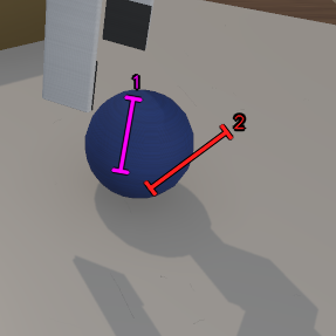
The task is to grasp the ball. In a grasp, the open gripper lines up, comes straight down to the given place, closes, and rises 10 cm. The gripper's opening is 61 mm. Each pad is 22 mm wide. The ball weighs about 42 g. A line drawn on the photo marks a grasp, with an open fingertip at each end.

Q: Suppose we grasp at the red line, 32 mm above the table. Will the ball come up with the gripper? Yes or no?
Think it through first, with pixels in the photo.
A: Open fingertips: (150, 188) and (226, 131)
Way in: clear.
The fingers overlap it by 13 mm from their tips.
They only catch its edge, so the first finger pushes it aside.
Answer: No
